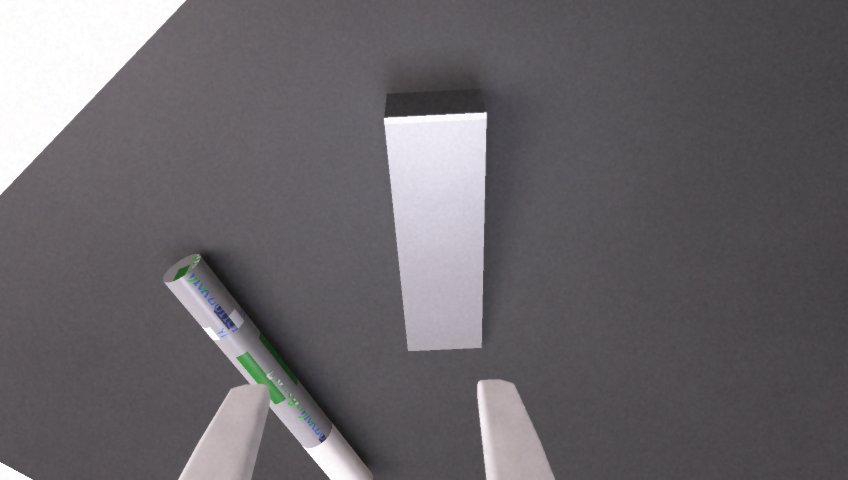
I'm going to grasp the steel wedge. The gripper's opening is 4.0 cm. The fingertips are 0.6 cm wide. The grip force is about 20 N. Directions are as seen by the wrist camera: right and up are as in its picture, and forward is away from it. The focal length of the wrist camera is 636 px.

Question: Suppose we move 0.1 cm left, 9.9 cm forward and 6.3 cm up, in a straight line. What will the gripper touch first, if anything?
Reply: The steel wedge

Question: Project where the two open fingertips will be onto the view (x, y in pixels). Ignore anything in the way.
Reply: [334, 143] and [449, 141]
